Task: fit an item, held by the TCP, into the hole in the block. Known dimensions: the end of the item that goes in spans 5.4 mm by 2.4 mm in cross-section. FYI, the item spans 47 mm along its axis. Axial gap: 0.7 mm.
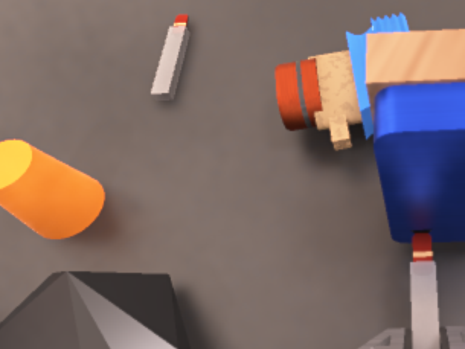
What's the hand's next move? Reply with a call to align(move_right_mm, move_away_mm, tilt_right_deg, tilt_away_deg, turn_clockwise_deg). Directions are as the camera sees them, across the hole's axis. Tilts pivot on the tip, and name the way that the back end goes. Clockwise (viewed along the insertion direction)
align(0.0, 0.0, 0, 0, 0)
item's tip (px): x=421, y=234
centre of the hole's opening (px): x=421, y=231
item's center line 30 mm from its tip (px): x=426, y=341
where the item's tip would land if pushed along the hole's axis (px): x=421, y=231
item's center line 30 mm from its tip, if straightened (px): x=426, y=341
